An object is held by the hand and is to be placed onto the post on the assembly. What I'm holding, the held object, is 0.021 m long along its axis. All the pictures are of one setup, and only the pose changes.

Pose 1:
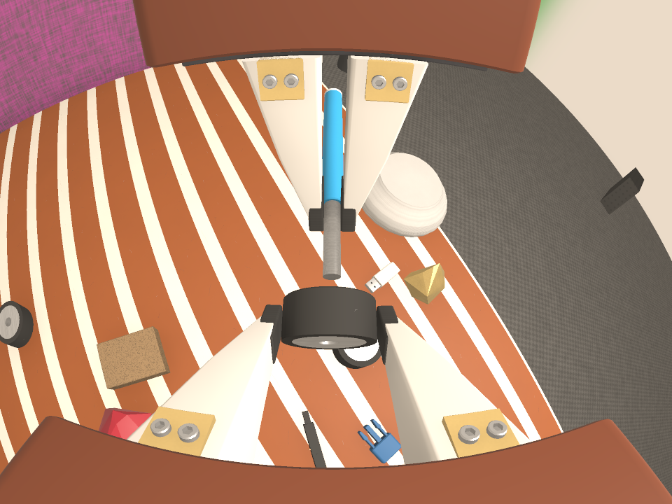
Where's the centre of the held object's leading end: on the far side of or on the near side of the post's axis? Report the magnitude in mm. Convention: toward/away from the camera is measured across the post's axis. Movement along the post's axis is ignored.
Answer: Far side, 1 mm
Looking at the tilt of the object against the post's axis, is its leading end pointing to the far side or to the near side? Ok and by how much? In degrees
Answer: 0°
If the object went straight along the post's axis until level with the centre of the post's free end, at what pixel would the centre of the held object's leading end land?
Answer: [329, 277]

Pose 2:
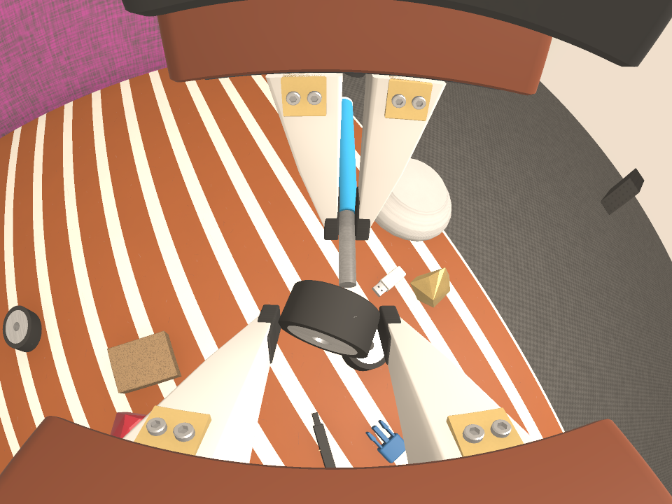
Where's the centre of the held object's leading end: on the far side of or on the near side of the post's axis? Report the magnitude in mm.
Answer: Near side, 6 mm
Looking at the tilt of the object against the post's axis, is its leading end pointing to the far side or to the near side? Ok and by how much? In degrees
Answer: Far side, 3°
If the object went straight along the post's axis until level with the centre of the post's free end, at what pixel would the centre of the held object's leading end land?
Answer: [336, 281]

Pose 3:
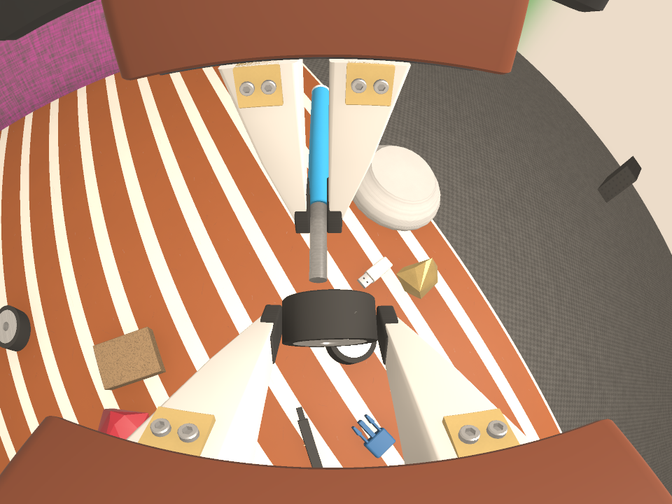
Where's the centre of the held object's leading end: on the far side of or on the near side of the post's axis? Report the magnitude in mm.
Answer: 0 mm
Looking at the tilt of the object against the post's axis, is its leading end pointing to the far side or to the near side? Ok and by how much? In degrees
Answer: Near side, 2°
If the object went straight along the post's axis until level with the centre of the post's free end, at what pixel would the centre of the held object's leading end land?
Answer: [328, 279]

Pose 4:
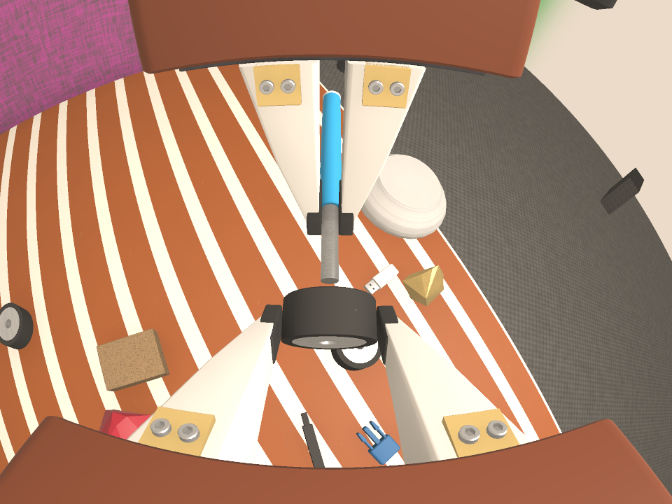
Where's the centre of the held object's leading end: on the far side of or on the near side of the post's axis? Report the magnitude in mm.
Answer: 0 mm
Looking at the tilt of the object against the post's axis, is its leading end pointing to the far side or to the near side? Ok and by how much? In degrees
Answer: 0°
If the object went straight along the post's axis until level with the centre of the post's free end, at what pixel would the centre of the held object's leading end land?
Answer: [329, 281]

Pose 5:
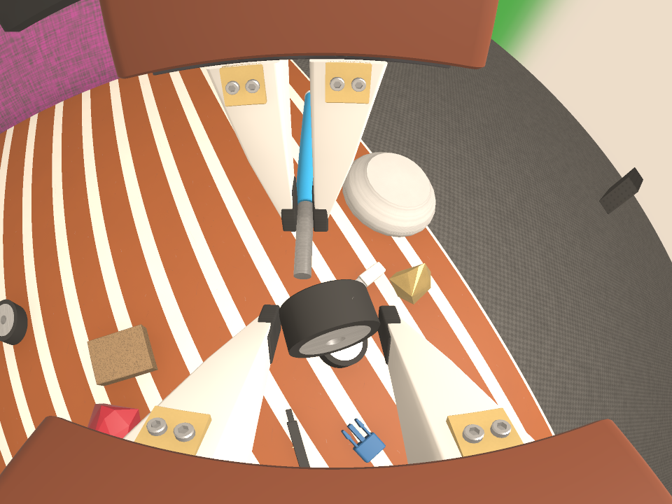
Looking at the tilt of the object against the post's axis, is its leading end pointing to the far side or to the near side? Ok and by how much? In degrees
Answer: Far side, 7°
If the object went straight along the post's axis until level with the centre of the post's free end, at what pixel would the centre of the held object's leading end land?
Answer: [323, 276]
